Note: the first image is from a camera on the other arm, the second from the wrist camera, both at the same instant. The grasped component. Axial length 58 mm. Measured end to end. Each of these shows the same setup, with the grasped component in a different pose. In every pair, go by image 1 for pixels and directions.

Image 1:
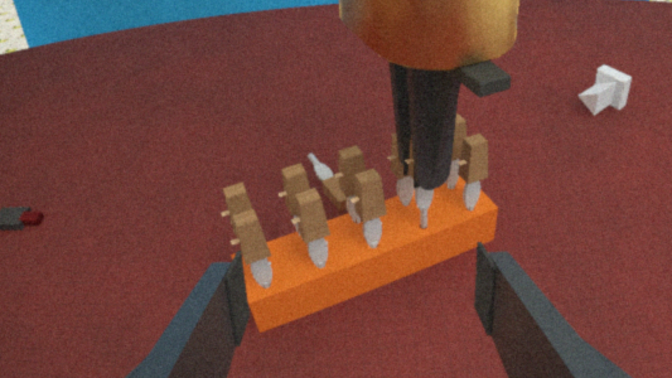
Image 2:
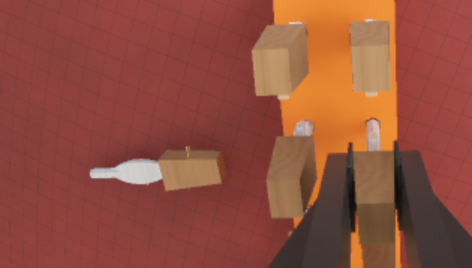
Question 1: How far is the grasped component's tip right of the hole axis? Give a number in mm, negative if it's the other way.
0.1
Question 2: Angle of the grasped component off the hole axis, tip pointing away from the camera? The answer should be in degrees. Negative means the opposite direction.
0
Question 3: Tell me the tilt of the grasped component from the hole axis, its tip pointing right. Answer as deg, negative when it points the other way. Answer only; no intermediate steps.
0
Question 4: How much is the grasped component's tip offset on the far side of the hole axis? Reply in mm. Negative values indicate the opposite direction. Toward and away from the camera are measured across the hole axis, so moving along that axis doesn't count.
0.0

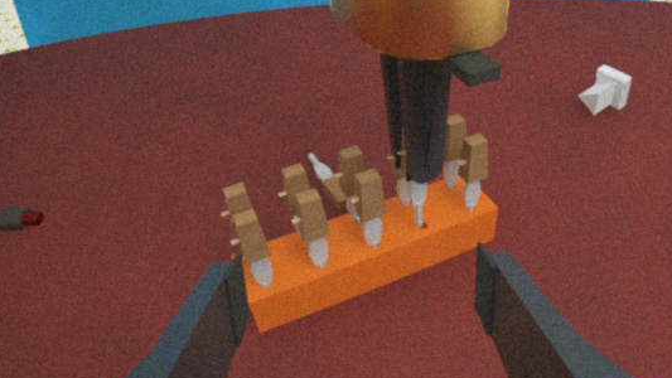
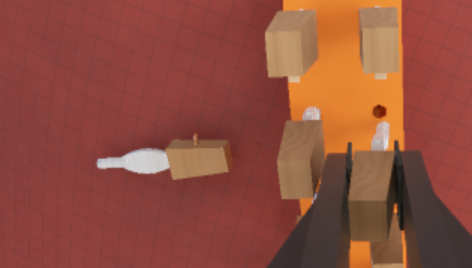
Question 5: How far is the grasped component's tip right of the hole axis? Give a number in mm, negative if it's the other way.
-2.6
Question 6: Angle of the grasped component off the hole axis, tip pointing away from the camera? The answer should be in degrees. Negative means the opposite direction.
-5
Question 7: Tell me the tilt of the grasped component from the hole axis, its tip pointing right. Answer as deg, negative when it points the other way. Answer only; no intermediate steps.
1
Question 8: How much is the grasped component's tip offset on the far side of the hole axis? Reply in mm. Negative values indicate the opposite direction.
-2.7

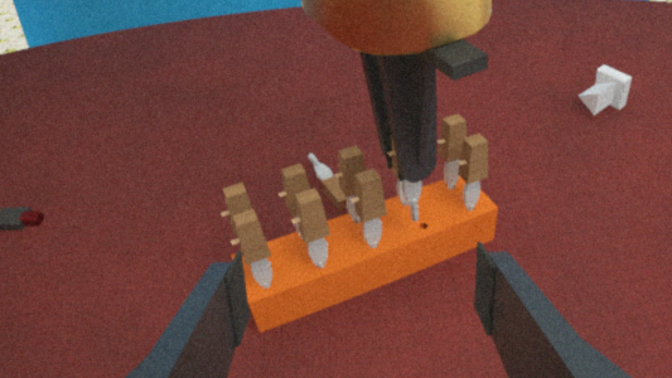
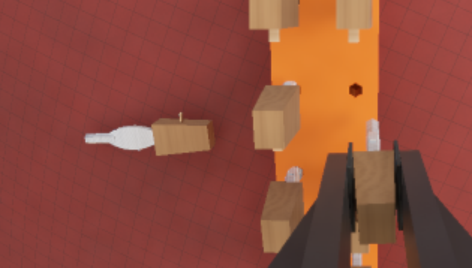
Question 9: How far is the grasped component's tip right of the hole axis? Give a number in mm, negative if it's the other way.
-4.4
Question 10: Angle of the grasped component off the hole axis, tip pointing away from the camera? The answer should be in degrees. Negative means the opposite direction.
2
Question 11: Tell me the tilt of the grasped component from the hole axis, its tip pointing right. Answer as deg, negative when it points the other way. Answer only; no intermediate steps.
4
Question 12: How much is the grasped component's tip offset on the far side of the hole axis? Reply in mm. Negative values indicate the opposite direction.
-8.6

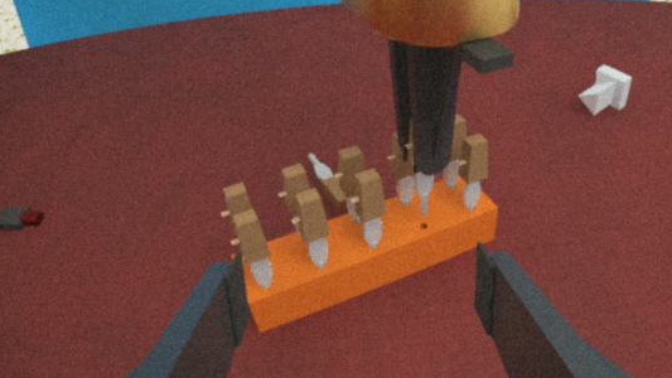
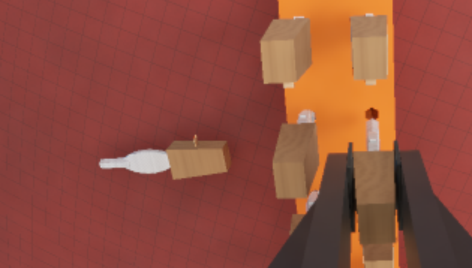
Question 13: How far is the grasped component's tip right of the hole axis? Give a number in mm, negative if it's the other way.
0.0
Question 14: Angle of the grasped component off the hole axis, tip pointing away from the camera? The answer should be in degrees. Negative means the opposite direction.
0
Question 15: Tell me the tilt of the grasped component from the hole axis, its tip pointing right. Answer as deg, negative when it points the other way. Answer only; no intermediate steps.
0
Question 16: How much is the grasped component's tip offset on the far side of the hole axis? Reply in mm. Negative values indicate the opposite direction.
0.0
